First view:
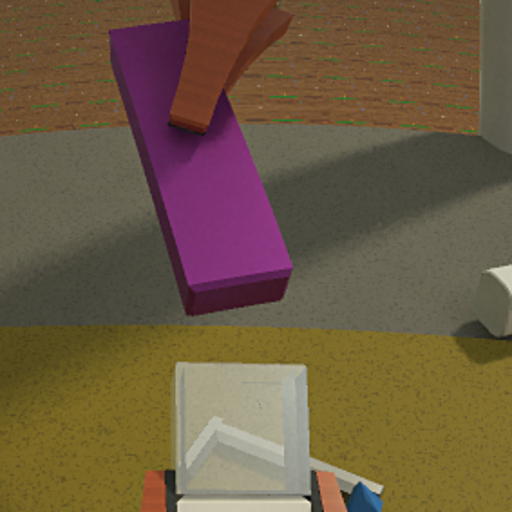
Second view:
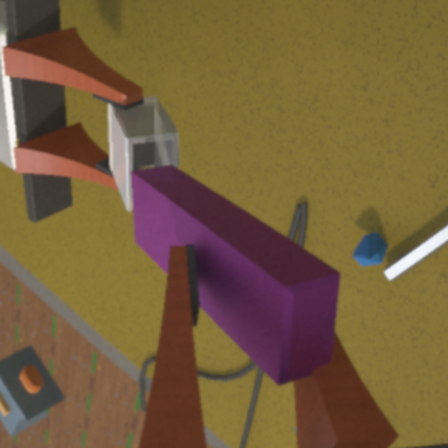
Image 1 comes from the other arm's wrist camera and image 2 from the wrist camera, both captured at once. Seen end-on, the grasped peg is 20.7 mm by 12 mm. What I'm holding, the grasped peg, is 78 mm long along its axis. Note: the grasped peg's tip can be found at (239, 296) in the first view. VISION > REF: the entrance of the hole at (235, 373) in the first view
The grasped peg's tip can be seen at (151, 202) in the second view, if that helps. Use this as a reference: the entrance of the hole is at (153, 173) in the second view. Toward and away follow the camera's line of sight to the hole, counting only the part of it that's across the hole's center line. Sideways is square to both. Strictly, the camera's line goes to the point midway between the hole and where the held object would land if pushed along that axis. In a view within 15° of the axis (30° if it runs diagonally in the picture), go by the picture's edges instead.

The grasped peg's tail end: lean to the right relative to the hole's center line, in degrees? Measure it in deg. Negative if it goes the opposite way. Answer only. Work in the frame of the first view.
-13
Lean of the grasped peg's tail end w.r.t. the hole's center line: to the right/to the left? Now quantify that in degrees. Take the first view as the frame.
left, 13 degrees
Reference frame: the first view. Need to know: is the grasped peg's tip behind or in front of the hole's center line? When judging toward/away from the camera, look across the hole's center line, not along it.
in front
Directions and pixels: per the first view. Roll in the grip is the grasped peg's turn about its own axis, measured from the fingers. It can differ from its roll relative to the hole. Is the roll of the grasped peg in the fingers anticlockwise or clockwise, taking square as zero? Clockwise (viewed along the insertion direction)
anticlockwise
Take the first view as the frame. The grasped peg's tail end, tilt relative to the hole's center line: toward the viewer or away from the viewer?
away
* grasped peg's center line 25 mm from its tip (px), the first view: (207, 197)
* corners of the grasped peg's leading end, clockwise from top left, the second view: (133, 173), (166, 168), (169, 230), (137, 236)
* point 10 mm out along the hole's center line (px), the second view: (161, 190)
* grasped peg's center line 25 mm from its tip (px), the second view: (190, 233)
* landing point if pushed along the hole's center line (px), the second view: (140, 177)
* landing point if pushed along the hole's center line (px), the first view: (242, 368)
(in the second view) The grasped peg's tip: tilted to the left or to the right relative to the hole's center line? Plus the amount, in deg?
left, 13 degrees
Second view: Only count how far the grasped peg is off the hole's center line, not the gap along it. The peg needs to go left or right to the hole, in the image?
Right
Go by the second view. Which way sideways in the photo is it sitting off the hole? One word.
left
